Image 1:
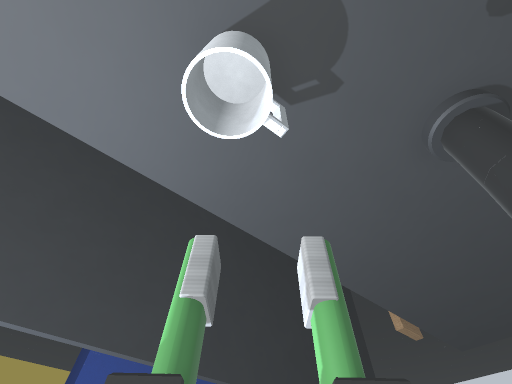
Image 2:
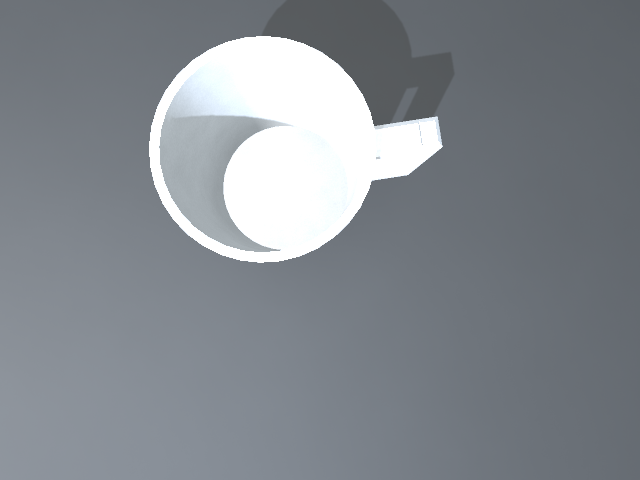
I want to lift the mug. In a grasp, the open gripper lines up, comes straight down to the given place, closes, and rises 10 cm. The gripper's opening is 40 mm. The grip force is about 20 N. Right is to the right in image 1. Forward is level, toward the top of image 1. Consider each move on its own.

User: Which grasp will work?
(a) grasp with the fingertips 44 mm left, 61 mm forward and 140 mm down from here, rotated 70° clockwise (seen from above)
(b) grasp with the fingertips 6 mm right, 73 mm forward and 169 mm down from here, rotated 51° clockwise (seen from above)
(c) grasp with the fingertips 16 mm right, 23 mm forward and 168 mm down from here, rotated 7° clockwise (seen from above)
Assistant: (c)

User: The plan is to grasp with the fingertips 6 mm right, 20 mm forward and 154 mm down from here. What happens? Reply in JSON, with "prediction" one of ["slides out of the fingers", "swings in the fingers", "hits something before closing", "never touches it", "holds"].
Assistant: {"prediction": "holds"}

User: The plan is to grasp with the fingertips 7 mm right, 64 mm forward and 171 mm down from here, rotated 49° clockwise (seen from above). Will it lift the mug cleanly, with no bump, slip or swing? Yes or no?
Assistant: No

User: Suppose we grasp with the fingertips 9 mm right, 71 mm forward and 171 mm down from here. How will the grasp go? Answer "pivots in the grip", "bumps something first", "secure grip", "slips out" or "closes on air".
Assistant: bumps something first

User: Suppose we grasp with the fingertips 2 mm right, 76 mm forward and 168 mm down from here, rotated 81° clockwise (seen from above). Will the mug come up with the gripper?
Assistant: No.

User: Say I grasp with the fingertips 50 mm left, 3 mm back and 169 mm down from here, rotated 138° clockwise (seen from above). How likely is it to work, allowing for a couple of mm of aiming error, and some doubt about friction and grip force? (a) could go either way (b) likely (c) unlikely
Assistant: b

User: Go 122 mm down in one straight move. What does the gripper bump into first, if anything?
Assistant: Nothing
